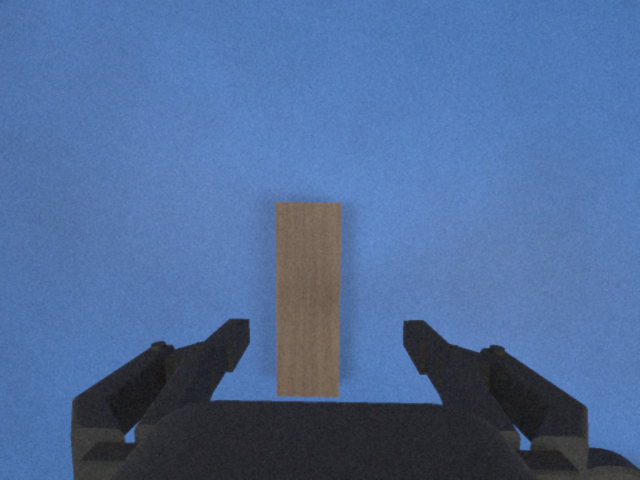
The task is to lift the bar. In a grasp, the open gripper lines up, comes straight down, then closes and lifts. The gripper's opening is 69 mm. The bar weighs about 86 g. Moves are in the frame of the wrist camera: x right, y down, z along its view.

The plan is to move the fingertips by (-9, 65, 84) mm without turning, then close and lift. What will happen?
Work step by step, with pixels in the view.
Open fingertips: (263, 386) and (359, 387)
Their height above the table: 15 mm
Way in: clear.
The fingers overlap it by 10 mm from their tips.
Width at the pads: 42 mm
Once gripped, the pads press on it head-on.
Weight: about 86 g
Center of mass: (309, 297), 65 mm horizontally from the middle of where it's gripped
The pads can hold that.
Answer: It's held firmly, and lifts cleanly.
